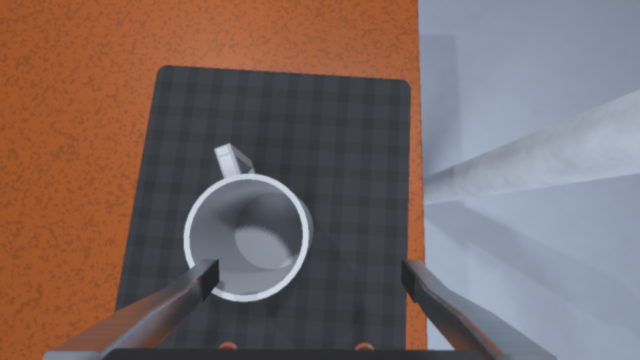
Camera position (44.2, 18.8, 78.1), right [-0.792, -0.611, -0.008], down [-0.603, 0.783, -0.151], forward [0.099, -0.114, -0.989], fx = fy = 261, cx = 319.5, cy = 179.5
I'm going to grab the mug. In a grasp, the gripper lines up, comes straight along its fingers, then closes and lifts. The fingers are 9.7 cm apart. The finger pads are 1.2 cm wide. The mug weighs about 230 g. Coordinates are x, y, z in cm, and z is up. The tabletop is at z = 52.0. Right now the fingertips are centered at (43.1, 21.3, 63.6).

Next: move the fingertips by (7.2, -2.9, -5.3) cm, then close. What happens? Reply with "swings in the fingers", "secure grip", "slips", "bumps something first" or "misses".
secure grip

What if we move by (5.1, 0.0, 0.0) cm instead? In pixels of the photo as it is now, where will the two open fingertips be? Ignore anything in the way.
(150, 211) and (325, 211)

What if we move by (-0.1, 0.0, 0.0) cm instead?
(221, 271) and (403, 272)

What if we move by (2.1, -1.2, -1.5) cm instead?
(215, 226) and (376, 226)

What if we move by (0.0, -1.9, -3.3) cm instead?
(257, 236) and (402, 237)
